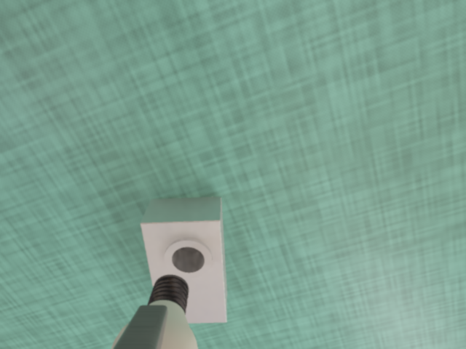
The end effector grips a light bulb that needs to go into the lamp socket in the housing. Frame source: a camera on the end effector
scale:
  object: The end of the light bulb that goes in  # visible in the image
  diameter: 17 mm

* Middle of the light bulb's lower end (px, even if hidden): (171, 288)
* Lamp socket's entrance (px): (188, 260)
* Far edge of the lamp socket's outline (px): (185, 272)
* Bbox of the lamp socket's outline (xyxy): [171, 246, 204, 272]
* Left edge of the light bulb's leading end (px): (155, 285)
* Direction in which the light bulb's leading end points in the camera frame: [0.00, -0.37, 0.93]
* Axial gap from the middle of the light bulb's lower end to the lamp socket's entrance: 21.7 mm
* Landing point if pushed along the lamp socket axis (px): (178, 257)

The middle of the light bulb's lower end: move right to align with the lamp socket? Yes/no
Yes

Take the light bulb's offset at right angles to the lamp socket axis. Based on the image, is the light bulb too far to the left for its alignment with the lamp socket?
Yes

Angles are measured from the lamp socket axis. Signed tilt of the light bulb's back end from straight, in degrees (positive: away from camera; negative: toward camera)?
-4°

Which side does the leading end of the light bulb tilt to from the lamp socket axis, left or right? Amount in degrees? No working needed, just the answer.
Right, 1 deg
